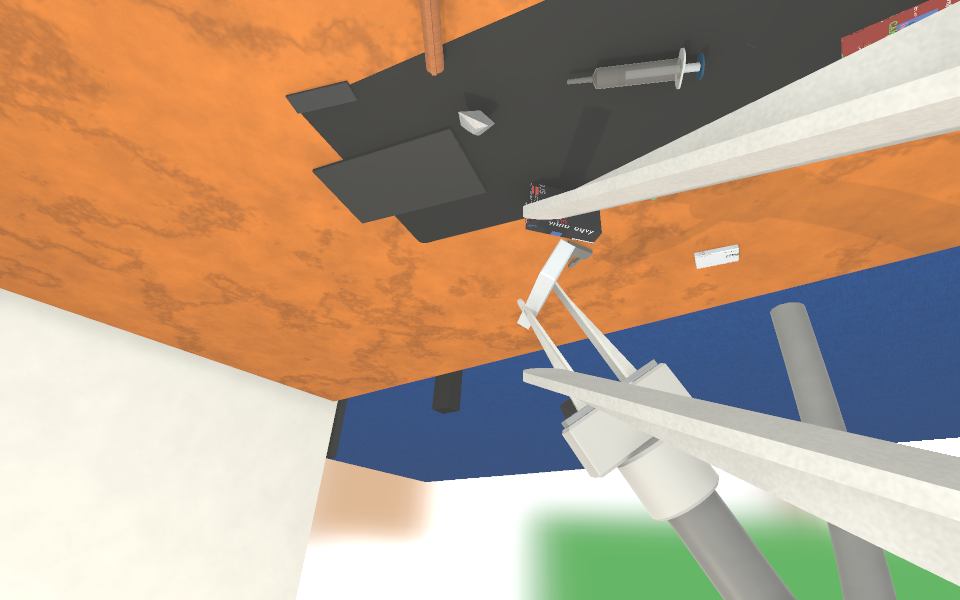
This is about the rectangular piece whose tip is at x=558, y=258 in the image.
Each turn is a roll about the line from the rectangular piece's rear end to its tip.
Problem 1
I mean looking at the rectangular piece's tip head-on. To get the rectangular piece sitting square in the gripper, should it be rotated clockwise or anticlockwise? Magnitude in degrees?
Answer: 26° clockwise
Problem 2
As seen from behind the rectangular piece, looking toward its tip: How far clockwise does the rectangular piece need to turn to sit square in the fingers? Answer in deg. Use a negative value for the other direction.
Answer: -26
